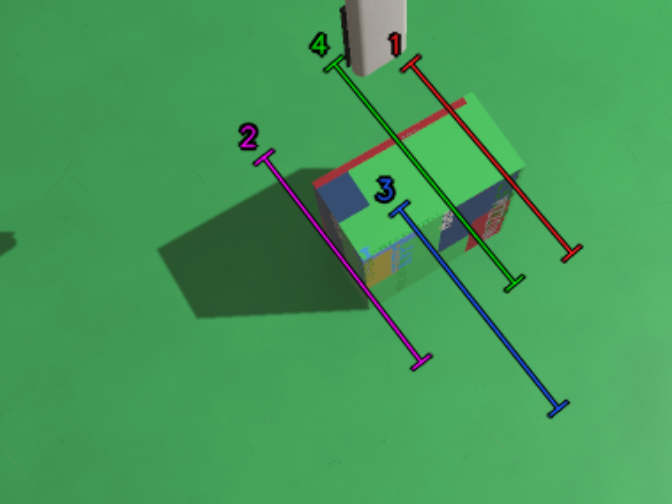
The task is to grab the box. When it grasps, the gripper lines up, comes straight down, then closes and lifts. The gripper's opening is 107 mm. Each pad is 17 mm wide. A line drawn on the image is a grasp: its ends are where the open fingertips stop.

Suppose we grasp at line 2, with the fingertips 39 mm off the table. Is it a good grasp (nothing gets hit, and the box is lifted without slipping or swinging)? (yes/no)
yes
